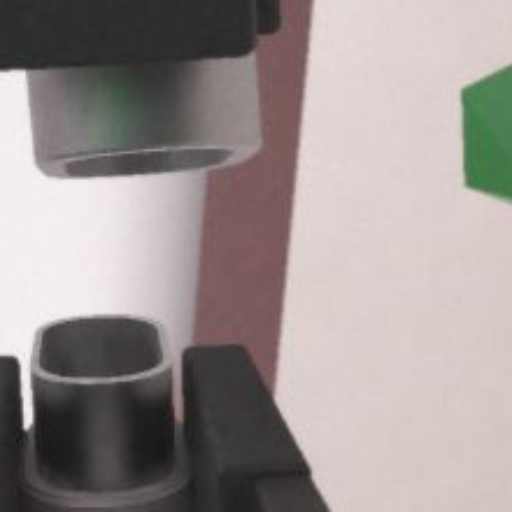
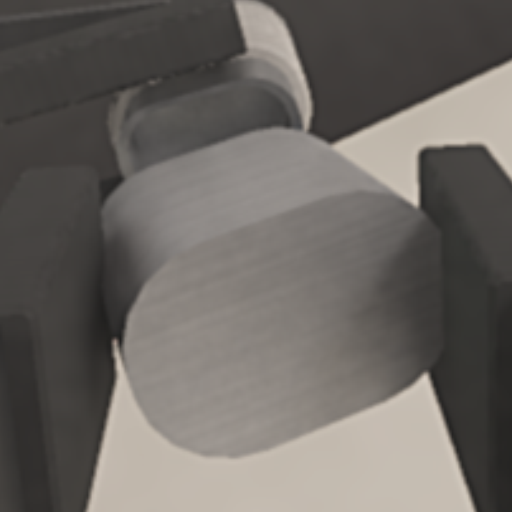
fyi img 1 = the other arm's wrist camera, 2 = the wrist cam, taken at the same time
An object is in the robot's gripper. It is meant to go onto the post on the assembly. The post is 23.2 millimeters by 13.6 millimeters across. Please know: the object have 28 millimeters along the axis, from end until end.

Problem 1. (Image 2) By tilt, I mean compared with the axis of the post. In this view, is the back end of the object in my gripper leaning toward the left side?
No
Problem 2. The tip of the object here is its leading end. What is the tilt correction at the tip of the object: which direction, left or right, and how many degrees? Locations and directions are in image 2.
Right, 11°
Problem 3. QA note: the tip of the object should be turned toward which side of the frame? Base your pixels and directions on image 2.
Right
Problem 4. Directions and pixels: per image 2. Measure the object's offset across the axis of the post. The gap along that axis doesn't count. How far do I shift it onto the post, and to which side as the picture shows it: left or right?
1.4 mm to the left
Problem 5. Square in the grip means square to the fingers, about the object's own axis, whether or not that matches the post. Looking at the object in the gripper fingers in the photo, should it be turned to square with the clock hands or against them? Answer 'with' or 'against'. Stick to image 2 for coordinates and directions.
with
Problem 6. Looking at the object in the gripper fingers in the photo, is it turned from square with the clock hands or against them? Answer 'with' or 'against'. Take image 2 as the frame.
against
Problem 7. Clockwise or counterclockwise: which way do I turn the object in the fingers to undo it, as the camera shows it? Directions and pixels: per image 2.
clockwise
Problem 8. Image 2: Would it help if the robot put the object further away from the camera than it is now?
No
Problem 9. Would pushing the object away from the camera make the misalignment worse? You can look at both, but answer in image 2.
Yes
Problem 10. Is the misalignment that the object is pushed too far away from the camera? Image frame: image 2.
Yes
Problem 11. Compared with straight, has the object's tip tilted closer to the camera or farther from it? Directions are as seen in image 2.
Farther from the camera.
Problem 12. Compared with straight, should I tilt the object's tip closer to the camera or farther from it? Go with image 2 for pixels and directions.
Closer to the camera.
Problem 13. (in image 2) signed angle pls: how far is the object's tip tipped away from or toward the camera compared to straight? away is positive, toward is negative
+5°
